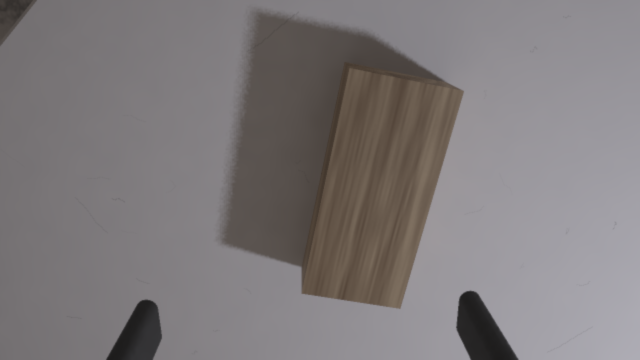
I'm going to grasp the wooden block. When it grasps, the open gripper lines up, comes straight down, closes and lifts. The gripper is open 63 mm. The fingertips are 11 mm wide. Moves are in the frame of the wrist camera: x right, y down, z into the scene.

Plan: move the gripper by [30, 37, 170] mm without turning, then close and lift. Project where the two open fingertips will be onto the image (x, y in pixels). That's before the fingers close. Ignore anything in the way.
[313, 298] and [424, 295]

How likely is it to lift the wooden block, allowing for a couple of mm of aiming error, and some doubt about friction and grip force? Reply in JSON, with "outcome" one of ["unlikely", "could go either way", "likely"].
{"outcome": "unlikely"}
